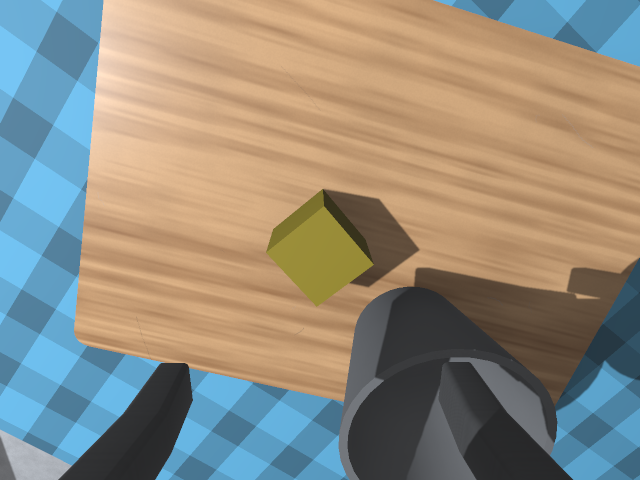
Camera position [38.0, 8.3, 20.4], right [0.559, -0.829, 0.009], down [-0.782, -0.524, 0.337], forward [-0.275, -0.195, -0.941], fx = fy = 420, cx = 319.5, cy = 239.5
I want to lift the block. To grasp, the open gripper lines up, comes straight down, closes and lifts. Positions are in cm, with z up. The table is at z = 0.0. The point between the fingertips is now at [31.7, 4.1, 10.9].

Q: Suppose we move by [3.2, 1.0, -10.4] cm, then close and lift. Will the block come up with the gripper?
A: No
